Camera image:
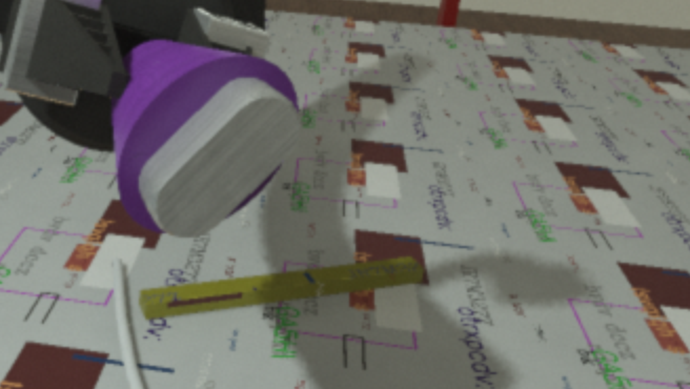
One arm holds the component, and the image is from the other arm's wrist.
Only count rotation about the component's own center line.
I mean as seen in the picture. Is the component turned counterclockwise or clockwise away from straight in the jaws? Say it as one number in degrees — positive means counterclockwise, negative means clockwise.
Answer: -30

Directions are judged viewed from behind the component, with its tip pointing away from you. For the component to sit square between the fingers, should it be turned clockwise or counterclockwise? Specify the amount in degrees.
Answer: 30° clockwise

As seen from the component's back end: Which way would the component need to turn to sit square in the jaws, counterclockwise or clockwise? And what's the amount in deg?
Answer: 30° clockwise

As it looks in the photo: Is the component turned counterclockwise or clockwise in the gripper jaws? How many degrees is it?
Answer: 30° clockwise
